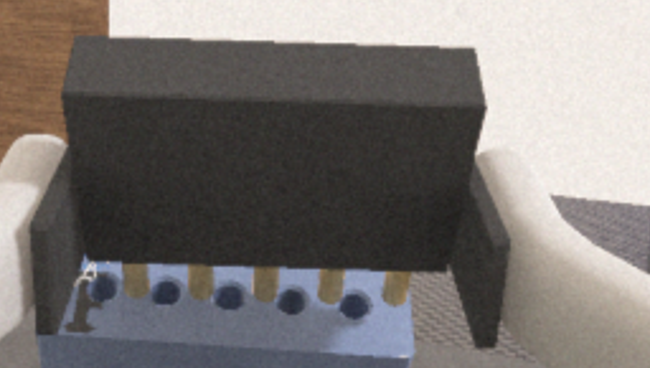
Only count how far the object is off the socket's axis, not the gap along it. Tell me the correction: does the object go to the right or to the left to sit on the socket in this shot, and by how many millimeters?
To the left, 4.5 millimeters

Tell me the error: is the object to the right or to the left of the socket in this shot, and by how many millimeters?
To the right, 4.5 millimeters

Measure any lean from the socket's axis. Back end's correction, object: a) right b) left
a

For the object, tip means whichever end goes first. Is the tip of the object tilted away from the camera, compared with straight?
No

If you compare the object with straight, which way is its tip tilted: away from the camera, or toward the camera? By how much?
Toward the camera, 2 degrees
